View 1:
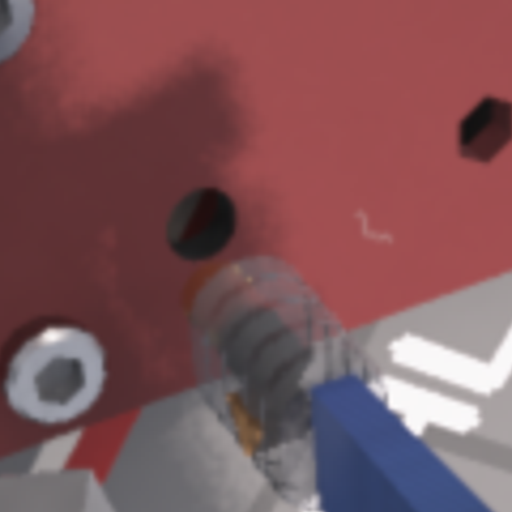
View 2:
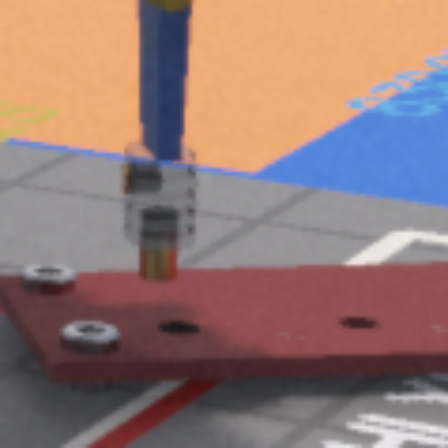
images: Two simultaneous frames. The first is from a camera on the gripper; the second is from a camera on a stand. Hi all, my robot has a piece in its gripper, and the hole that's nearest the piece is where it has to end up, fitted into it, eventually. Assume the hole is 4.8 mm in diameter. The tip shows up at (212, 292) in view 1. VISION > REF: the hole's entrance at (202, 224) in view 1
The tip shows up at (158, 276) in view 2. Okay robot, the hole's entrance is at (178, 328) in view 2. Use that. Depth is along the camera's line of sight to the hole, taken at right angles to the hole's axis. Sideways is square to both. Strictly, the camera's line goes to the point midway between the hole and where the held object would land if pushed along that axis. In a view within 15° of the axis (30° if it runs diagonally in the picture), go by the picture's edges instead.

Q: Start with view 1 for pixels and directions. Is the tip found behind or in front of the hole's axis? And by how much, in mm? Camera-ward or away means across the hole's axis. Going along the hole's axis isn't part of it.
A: in front, 1.3 mm
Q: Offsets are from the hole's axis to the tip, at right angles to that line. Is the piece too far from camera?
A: No
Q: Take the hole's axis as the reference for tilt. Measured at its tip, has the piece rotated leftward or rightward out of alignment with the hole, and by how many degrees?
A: Rightward, 2°
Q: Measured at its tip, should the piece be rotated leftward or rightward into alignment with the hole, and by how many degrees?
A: Leftward, 2°
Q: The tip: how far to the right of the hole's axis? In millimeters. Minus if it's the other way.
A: -2.2
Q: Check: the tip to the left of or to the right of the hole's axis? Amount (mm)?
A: left, 2.2 mm
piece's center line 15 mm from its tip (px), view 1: (336, 442)
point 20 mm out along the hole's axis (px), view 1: (373, 409)
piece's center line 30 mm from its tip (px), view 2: (163, 18)
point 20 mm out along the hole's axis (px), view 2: (187, 158)
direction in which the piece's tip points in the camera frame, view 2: [0.05, 0.95, 0.32]
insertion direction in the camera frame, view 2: [0.03, 0.95, 0.30]
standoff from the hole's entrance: 6.2 mm
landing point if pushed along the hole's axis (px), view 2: (155, 328)
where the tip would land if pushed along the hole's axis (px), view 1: (163, 237)
